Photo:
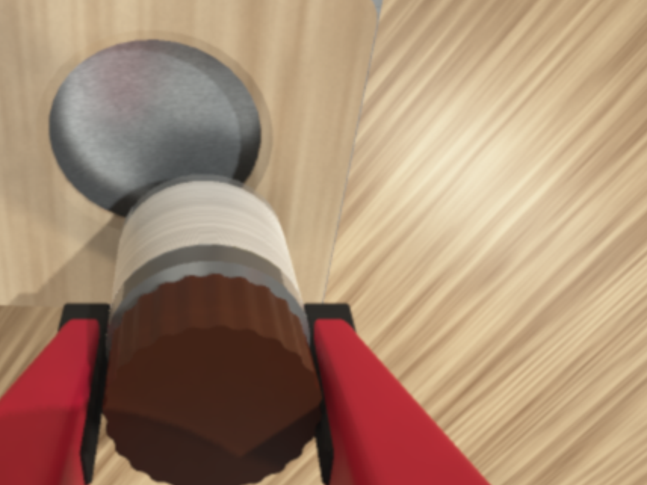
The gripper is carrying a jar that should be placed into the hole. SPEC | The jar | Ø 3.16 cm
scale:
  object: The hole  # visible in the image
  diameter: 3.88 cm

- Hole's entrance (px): [154, 142]
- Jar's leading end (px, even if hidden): [201, 242]
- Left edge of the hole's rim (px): [47, 136]
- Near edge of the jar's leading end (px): [205, 179]
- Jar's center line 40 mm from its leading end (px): [211, 386]
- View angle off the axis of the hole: 30 degrees
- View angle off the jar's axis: 31 degrees
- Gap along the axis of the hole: 0.0020 m
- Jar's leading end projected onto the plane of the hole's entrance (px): [201, 236]

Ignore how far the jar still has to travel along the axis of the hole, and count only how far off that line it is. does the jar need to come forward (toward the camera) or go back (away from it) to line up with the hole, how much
forward, 20.9 mm

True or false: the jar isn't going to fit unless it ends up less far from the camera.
True

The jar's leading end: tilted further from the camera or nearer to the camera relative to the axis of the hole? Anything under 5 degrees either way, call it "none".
Further

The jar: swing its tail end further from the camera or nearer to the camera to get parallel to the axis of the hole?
Further

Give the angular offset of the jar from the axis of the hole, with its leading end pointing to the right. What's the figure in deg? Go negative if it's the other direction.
-2

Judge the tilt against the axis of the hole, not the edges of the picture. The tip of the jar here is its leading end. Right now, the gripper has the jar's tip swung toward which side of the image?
Left
